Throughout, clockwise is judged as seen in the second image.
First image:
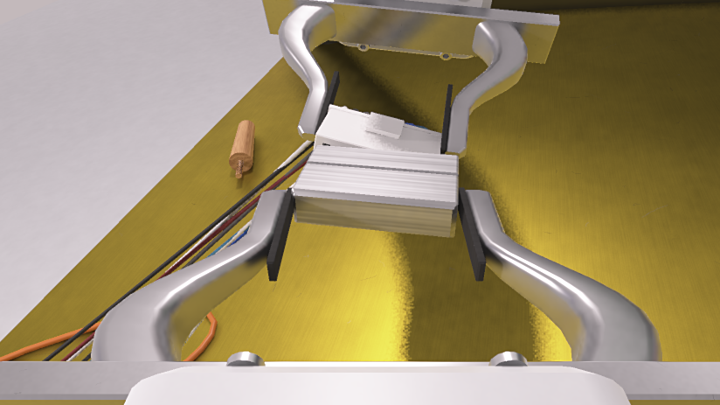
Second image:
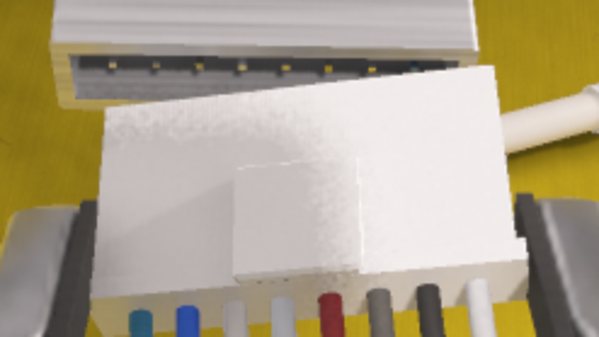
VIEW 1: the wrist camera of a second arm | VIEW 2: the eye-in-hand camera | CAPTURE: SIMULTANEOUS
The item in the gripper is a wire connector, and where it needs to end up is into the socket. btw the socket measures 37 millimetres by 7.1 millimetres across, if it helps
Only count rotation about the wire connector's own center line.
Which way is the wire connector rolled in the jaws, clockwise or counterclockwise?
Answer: counterclockwise
